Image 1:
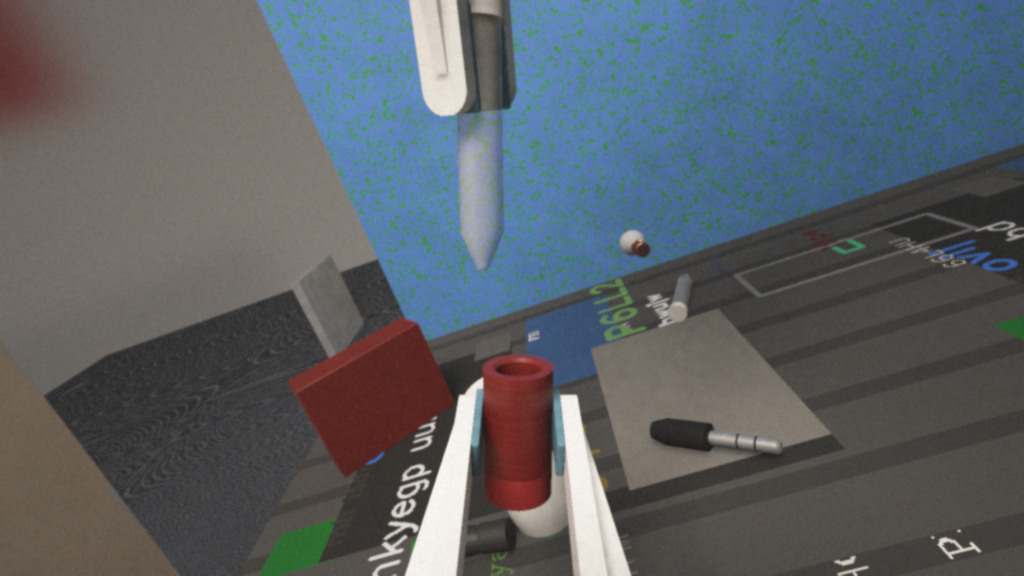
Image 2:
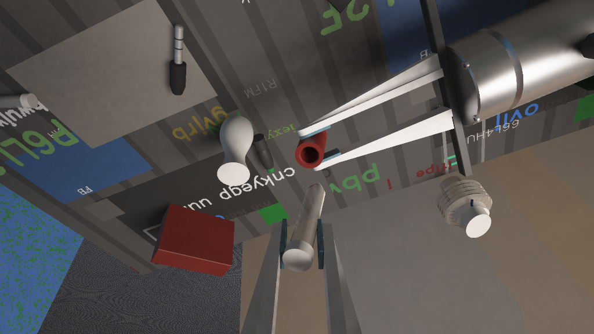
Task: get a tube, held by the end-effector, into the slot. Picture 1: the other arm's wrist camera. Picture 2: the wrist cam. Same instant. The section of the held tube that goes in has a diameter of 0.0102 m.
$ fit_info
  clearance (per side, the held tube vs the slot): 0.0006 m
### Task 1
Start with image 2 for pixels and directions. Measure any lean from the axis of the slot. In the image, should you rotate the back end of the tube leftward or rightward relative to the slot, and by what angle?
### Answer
Rightward, 3°
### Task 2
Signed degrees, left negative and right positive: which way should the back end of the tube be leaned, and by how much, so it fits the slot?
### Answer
+3°
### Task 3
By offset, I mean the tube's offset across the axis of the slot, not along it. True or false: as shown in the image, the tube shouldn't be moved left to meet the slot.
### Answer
False
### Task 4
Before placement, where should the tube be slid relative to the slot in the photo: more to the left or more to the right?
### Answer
It should be slid more to the left.
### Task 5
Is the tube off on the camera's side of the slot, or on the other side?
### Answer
the other side
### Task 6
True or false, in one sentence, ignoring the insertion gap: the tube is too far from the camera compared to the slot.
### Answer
True, it is too far from the camera.
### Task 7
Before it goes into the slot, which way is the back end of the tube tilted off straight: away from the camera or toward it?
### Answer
The back end is tilted 2° away from the camera.
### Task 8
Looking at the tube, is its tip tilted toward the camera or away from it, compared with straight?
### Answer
toward
